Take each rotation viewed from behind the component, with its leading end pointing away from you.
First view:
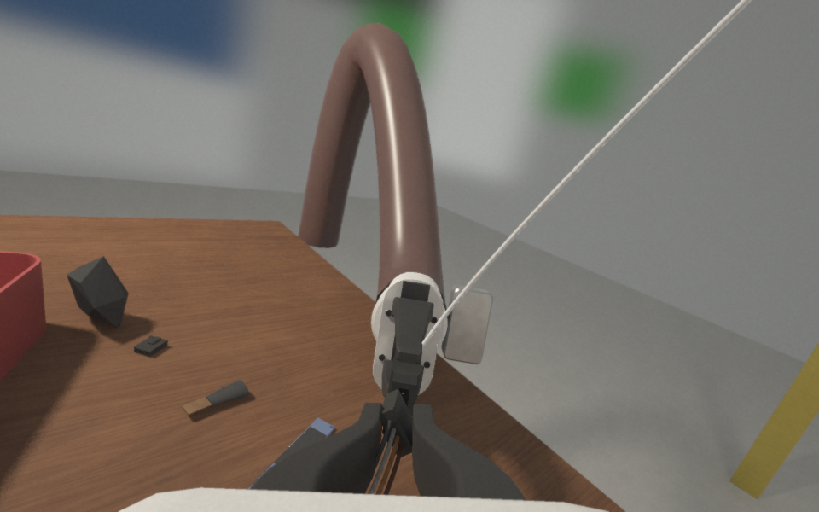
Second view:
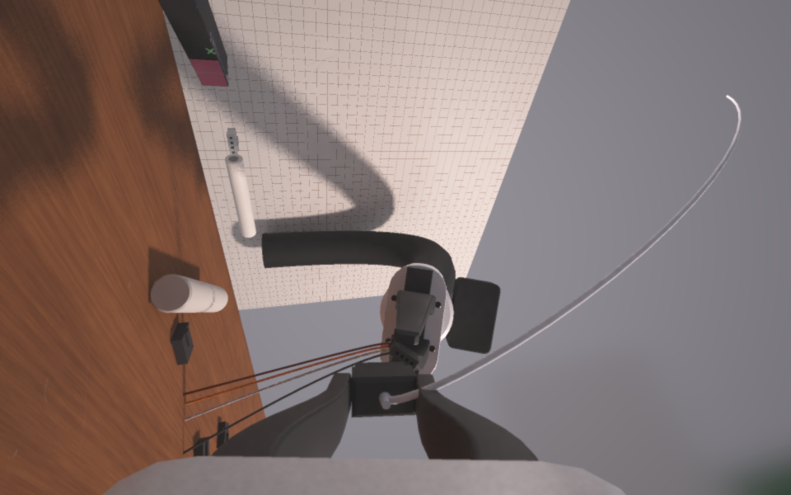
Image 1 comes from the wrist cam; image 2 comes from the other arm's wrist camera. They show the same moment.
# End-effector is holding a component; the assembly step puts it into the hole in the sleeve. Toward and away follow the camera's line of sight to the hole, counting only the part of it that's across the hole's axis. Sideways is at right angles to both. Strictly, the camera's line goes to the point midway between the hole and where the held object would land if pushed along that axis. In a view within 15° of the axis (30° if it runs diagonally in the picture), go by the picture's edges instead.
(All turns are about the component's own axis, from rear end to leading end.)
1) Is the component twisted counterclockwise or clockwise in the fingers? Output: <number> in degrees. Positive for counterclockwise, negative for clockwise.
27.4

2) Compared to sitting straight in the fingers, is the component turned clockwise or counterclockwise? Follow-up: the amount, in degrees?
Counterclockwise, 27.4 deg
